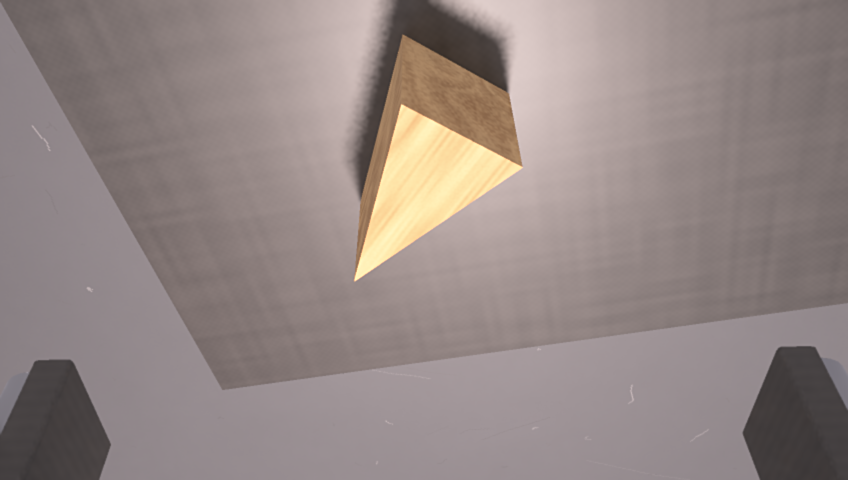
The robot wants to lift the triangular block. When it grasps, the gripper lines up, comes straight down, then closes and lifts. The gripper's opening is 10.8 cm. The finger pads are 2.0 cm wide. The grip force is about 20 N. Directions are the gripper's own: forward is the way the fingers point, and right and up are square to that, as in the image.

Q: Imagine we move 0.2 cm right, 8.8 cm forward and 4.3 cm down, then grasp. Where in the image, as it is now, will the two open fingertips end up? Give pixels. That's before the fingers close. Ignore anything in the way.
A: (240, 247) and (622, 240)

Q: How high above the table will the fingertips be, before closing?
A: 2.1 cm

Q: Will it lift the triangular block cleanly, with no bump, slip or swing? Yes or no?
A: Yes

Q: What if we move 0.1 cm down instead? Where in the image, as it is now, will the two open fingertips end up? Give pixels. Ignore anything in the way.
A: (96, 408) and (755, 396)

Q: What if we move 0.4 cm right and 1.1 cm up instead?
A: (100, 359) and (801, 346)

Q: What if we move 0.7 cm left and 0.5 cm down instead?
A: (59, 422) and (706, 410)

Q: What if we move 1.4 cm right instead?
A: (179, 402) and (842, 390)

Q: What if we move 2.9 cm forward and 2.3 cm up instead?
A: (108, 184) and (735, 173)
